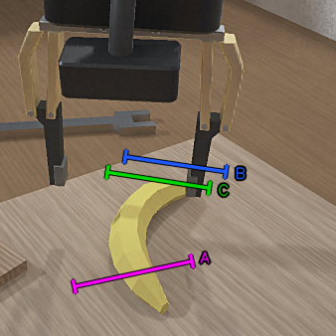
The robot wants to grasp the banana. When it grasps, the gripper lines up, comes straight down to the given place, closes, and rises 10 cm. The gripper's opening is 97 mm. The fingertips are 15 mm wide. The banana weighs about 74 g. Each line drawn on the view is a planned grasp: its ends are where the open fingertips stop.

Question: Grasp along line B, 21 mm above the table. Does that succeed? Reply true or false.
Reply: false
